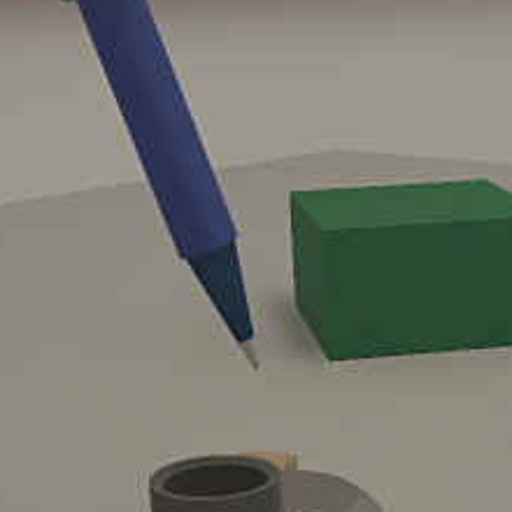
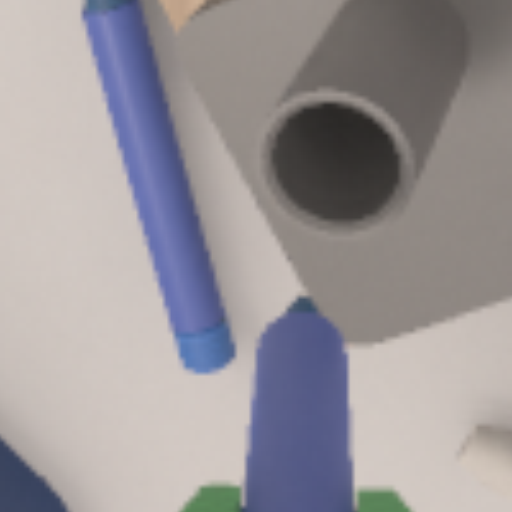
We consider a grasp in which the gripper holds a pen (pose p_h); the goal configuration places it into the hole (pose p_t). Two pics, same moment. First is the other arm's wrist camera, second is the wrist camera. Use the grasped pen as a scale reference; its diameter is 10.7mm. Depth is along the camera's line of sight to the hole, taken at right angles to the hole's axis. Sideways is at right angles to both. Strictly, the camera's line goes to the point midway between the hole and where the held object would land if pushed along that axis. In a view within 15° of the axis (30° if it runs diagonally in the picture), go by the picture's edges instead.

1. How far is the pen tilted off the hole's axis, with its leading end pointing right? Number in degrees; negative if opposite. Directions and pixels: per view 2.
-7
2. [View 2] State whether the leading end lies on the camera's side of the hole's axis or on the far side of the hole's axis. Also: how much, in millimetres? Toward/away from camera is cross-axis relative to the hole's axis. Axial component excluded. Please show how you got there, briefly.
View 2: leading end at (303, 295), hole at (333, 166)
View 1: leading end at (257, 369), hole at (214, 476)
Let g be the gap along the axis, d the offset away from view 2's camera, and s the offset to the right in view 2
s ≈ 4.3 mm
In view 2 it looks 16.6 mm out along the axis: 0.48 g + 0.88 d - 0.02 s = 16.6
In view 1 it looks 18.0 mm out along the axis: 0.94 g + 0.07 d + 0.33 s = 18.0
Solving: g = 16.9 mm, d = 9.7 mm
Final answer: 9.7 mm to the far side
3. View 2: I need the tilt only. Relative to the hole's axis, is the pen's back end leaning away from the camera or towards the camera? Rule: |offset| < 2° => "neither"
towards
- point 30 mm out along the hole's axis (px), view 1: (202, 306)
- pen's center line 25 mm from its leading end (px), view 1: (204, 234)
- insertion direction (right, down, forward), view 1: [0.03, 0.96, 0.29]
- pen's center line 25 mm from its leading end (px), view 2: (301, 360)
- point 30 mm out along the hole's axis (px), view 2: (277, 270)
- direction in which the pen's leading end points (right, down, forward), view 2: [-0.03, -0.21, 0.98]
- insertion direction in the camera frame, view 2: [0.21, -0.39, 0.90]
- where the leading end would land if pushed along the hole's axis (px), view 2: (332, 236)
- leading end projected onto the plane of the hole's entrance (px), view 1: (263, 460)
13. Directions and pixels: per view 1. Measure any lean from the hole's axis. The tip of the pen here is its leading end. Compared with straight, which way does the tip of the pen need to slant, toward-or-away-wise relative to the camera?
Away from the camera
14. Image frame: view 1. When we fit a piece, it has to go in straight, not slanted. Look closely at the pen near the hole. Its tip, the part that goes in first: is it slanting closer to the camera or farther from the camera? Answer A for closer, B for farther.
A
